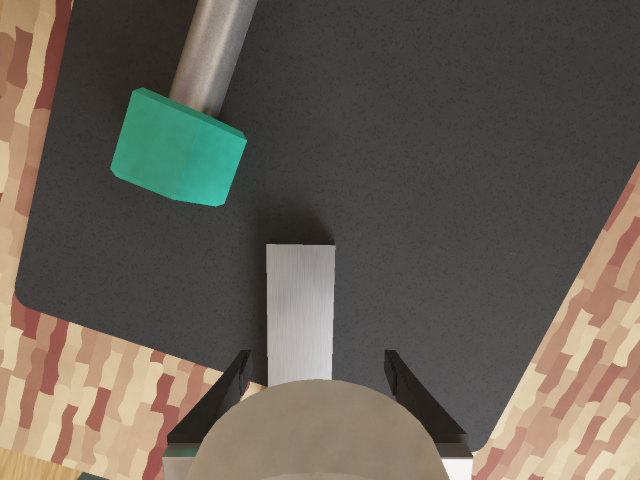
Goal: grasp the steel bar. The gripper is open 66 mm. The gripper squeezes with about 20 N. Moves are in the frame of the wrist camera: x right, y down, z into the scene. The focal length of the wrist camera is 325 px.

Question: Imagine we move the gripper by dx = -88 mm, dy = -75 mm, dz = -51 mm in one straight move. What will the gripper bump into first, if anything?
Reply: Nothing

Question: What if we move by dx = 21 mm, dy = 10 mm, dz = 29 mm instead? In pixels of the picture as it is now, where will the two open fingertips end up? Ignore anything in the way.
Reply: (297, 357) and (409, 358)

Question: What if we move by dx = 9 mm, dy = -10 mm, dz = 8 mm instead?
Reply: (271, 334) and (397, 334)

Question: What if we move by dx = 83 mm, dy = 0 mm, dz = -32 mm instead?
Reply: (443, 388) and (608, 388)

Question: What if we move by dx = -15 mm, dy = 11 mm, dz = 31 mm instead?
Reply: (237, 359) and (348, 359)

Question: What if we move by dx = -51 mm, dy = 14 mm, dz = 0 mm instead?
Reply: (150, 386) and (282, 386)

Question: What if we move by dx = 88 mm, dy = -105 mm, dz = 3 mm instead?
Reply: (425, 151) and (555, 152)

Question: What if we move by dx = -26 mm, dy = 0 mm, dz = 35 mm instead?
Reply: (220, 338) and (329, 338)
